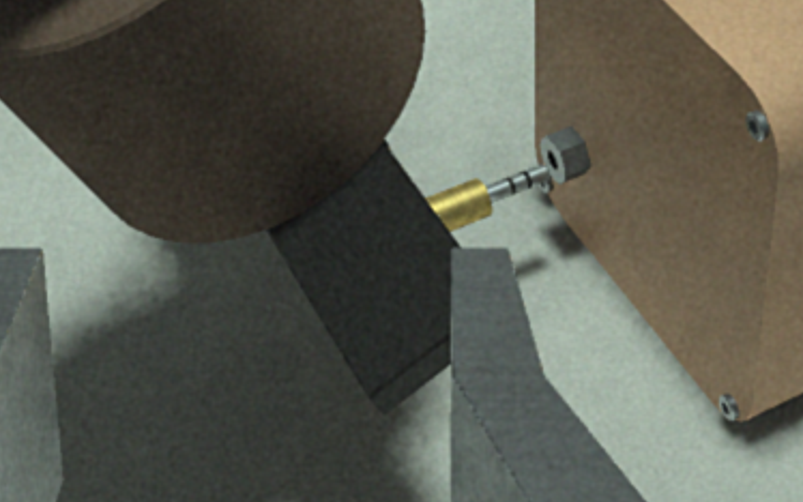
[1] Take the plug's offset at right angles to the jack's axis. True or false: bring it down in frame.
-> False
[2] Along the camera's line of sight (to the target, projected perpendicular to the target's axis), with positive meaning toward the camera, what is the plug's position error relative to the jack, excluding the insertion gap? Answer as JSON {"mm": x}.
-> {"mm": 2.6}
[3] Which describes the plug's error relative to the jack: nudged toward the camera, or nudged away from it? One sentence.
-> It's nudged toward the camera.
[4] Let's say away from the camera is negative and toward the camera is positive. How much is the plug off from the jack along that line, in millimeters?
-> +2.6 mm
